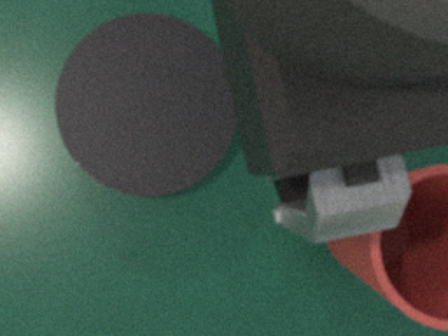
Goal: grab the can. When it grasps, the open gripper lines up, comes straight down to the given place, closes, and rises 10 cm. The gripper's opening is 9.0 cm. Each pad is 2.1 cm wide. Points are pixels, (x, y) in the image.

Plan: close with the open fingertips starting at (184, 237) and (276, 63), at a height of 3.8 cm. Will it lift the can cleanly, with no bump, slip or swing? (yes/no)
no
